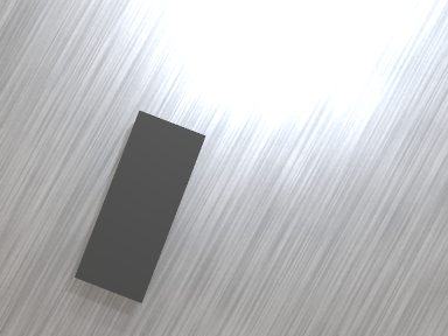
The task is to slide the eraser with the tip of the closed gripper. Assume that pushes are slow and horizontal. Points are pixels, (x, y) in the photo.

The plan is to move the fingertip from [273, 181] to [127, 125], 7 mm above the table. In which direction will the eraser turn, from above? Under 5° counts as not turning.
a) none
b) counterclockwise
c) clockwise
b
